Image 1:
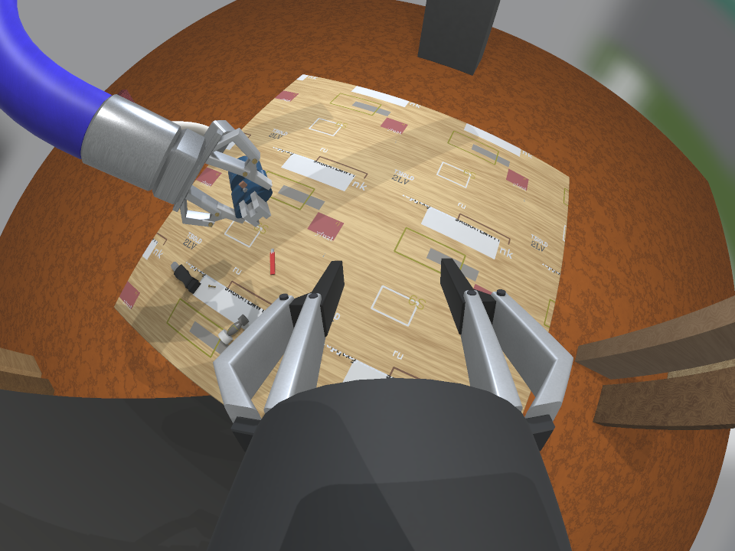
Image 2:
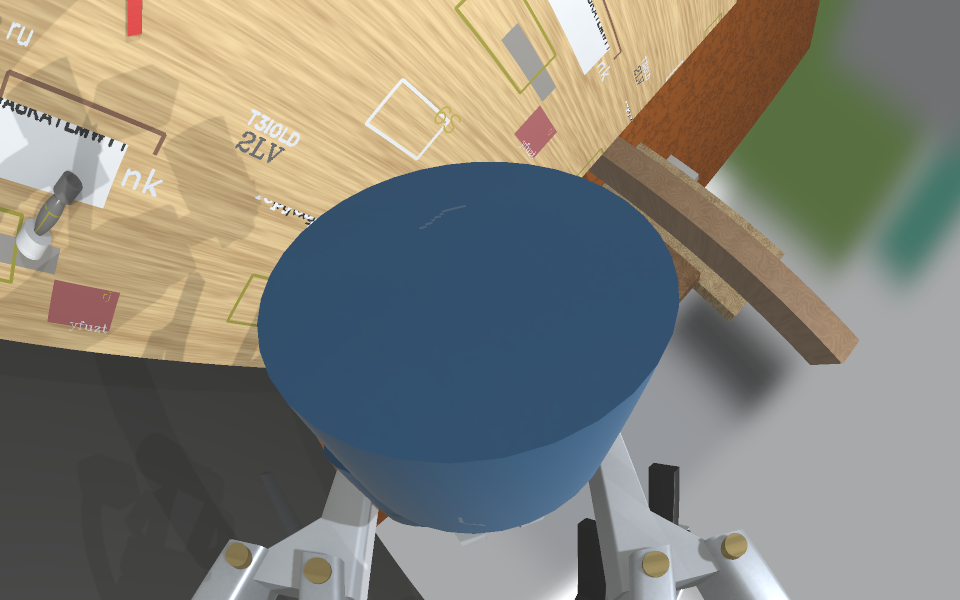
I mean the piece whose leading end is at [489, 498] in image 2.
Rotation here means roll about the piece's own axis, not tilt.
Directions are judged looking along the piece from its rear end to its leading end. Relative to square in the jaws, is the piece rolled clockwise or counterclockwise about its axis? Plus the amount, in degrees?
counterclockwise, 19°
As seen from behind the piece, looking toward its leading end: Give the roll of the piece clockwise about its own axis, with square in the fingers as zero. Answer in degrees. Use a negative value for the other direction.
-19
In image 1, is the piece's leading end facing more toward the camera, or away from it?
toward
